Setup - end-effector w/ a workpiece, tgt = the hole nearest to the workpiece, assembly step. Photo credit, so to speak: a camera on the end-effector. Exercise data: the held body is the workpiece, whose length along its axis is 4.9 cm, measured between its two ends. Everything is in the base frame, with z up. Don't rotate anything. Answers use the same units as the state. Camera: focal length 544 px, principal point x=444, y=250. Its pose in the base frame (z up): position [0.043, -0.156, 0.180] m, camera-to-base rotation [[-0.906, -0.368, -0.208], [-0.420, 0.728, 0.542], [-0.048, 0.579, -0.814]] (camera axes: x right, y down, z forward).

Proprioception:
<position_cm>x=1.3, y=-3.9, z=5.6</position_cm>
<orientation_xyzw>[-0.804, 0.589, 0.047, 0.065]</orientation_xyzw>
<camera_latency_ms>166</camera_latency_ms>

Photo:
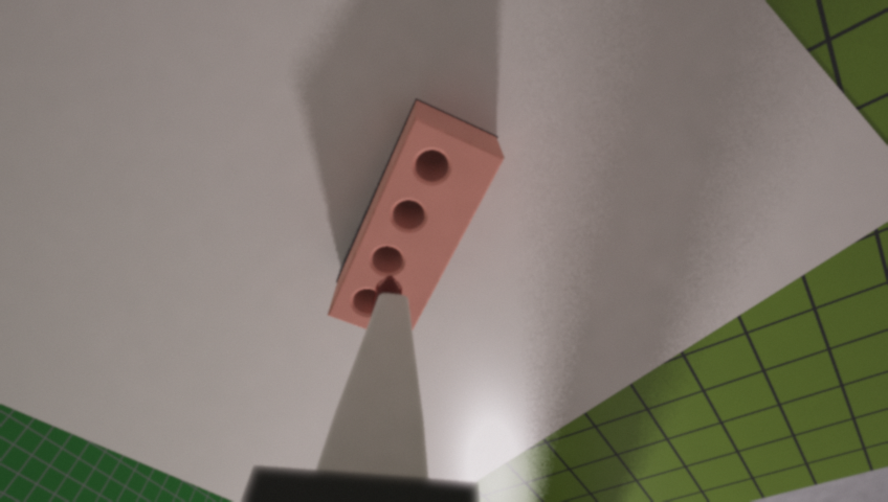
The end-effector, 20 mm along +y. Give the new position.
x=1.3, y=-1.9, z=5.6

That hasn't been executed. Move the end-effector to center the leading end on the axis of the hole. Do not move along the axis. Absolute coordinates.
x=1.5, y=-3.9, z=5.6

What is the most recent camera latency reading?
166 ms
